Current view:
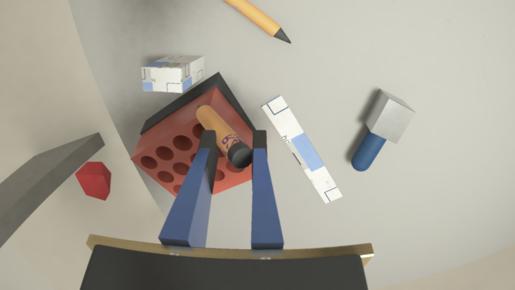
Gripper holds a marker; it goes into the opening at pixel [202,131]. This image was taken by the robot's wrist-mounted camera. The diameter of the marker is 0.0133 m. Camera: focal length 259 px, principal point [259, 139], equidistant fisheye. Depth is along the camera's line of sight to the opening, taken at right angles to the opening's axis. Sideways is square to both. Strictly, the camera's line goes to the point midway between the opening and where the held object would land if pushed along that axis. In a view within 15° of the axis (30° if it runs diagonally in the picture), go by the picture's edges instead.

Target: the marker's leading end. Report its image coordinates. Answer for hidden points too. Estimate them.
[198, 106]
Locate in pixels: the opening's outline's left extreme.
[192, 128]
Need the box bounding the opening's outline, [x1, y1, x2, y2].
[192, 123, 213, 140]
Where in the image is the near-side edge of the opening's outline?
[205, 123]
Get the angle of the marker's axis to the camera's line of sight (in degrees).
25.2
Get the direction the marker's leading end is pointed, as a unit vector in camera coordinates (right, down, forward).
[-0.47, -0.43, 0.77]
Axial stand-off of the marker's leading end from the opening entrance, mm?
0.5 mm
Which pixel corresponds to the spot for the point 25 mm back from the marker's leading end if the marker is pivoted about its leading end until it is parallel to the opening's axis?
[192, 124]
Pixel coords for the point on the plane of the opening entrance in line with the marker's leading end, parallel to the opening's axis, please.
[198, 105]
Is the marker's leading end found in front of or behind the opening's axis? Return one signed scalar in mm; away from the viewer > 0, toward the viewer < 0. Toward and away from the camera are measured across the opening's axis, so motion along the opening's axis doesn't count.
-24.8
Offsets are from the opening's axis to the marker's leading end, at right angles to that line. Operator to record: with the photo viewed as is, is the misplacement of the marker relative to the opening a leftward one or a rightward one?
Leftward
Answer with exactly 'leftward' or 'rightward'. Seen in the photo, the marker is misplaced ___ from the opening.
leftward
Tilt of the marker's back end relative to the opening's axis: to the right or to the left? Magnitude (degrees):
22.4° right
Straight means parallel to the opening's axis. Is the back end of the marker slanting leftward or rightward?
It slants rightward.
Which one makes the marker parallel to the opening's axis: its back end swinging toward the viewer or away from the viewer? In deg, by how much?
20.5° away
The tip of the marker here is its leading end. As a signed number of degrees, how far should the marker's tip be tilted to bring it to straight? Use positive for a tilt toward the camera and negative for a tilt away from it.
+20.5°
